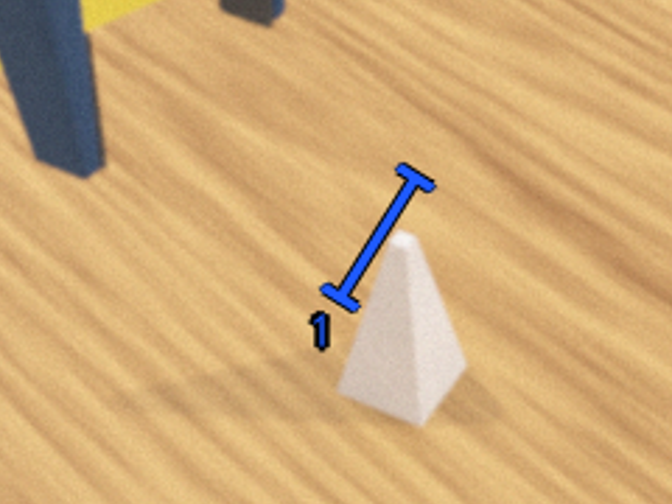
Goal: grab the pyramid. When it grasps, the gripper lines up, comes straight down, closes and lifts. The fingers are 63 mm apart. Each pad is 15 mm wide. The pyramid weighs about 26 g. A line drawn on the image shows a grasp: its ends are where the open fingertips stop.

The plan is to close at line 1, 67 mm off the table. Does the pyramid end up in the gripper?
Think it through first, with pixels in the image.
Open fingertips: [340, 297] and [415, 177]
Way in: clear.
Between the pads: nothing. They close 3 mm short of it.
Answer: No.
